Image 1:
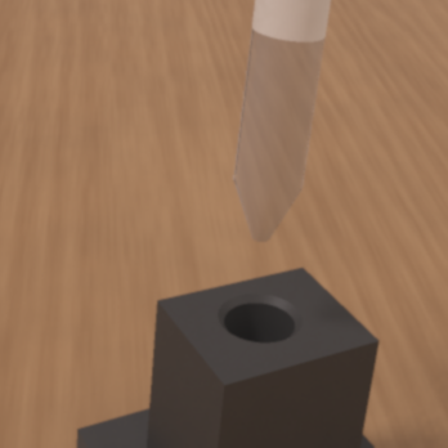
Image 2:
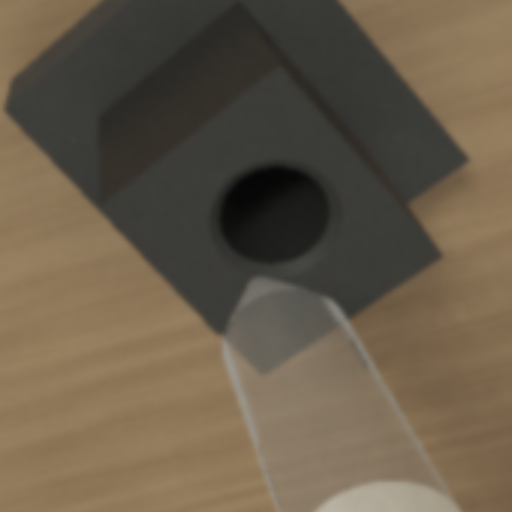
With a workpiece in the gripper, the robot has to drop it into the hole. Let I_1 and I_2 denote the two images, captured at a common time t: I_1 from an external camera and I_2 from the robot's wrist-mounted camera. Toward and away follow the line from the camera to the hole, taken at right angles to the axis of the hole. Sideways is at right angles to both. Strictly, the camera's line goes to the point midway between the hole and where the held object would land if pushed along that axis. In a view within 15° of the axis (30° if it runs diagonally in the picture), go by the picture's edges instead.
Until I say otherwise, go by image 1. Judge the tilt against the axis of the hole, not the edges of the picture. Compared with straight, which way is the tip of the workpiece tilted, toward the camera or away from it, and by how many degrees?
Toward the camera, 3.9°

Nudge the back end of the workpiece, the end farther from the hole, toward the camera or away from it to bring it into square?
Toward the camera

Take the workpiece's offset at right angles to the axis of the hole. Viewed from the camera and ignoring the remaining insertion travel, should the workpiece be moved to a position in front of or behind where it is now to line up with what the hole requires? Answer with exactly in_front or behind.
behind

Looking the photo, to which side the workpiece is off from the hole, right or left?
Left
